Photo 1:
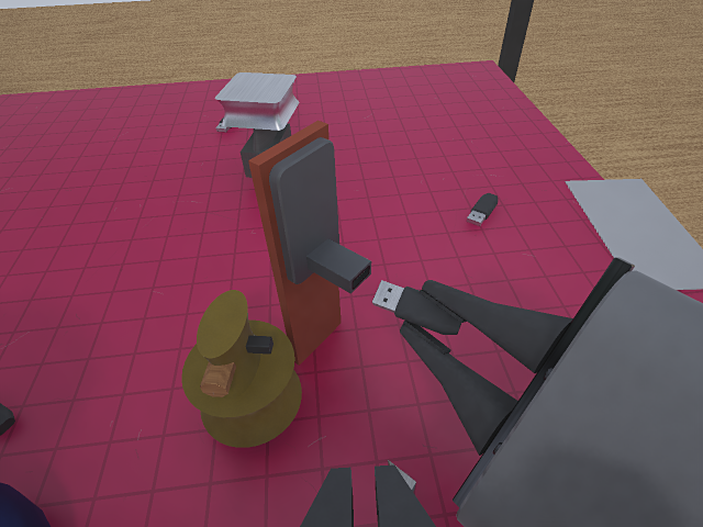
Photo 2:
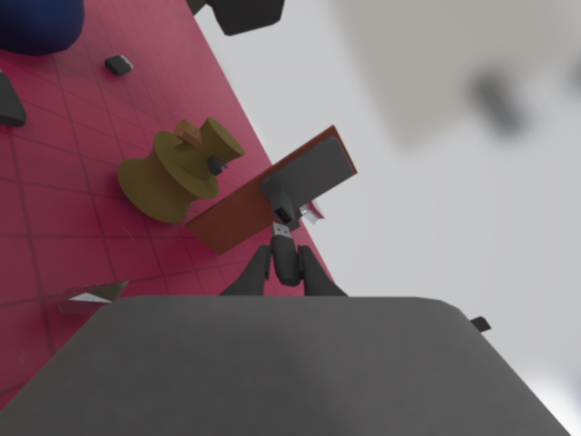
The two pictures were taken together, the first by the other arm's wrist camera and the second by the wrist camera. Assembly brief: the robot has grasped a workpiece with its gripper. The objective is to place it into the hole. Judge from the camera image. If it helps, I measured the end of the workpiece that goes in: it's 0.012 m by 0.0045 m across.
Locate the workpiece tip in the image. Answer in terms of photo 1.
(377, 292)
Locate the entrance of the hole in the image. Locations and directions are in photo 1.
(361, 277)
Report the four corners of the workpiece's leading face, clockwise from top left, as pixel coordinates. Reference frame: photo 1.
(381, 279), (382, 282), (372, 305), (371, 302)
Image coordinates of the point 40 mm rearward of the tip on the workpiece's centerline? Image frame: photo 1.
(458, 322)
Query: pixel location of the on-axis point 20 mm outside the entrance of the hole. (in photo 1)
(395, 296)
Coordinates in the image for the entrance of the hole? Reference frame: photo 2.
(283, 215)
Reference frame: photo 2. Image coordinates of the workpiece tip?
(279, 226)
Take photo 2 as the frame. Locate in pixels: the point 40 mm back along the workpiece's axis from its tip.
(290, 280)
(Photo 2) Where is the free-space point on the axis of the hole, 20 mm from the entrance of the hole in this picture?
(285, 233)
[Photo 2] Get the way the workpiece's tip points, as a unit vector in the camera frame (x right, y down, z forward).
[-0.19, -0.67, 0.71]
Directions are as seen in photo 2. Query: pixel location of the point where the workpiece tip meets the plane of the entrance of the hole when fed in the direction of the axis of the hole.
(278, 218)
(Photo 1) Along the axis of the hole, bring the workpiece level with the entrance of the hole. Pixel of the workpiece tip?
(360, 283)
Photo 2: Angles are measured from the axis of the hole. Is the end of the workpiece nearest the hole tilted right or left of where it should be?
left
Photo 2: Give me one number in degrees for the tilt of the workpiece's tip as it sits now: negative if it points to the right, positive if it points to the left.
+4.8°
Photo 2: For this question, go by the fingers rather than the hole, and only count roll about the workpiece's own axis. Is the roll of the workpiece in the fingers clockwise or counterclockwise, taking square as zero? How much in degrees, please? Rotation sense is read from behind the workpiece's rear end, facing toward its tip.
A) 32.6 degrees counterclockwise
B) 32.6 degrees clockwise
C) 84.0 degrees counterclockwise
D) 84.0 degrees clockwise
B
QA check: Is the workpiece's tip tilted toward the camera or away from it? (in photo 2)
The tip is tilted 10.4° toward the camera.
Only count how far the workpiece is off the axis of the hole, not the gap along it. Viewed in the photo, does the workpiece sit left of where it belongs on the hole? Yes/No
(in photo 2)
Yes
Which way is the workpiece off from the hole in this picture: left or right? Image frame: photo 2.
left
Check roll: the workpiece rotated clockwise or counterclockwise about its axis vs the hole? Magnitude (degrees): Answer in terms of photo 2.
Counterclockwise, 24.4 degrees
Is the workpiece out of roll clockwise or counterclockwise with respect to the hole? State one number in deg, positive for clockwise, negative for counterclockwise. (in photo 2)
-24.4
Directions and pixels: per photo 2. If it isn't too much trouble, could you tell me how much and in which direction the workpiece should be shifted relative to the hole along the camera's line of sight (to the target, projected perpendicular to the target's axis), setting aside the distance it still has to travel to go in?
1.5 mm toward the camera
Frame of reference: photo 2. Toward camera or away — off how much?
1.5 mm away from the camera.
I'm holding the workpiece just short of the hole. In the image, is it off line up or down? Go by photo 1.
down
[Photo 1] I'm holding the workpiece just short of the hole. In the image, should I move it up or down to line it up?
up
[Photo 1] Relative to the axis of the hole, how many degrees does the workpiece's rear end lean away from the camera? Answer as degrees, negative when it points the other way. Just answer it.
7.5
